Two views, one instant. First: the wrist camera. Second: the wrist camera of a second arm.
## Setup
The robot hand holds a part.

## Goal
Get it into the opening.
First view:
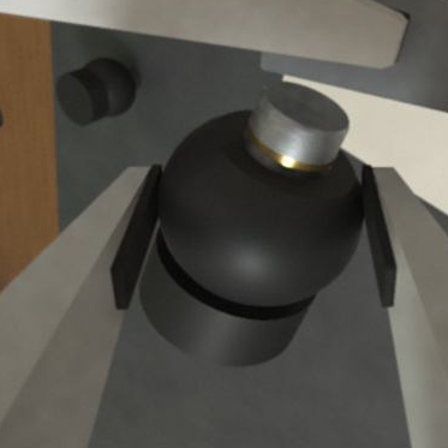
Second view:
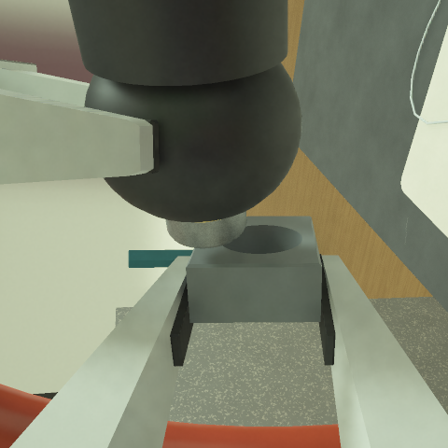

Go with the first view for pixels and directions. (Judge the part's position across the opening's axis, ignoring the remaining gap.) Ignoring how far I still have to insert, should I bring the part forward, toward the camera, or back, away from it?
I should bring it back.
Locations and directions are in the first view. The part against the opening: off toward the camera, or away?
toward the camera
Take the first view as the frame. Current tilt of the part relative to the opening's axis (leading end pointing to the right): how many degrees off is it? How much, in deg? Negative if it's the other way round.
+15.0
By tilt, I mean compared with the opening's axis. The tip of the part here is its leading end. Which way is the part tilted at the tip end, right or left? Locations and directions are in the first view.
Right
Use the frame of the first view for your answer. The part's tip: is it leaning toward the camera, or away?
toward
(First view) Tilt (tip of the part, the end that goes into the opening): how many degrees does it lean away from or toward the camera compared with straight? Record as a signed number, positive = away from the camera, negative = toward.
-3.1°
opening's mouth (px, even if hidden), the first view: [368, 68]
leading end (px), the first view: [307, 105]
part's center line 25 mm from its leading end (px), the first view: [266, 197]
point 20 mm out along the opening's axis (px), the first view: [354, 149]
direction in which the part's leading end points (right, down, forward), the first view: [0.38, -0.79, -0.47]
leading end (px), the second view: [207, 226]
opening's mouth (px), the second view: [260, 238]
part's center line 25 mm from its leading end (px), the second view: [197, 135]
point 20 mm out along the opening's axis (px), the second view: [259, 167]
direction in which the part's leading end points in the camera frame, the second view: [0.01, 0.81, 0.59]
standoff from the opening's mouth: 7 mm
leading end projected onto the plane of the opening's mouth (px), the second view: [208, 250]
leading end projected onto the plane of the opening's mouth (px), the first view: [311, 74]
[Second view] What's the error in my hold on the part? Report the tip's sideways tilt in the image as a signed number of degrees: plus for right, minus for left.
1.7°
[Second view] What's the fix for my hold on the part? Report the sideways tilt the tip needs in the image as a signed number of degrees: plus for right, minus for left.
-1.7°
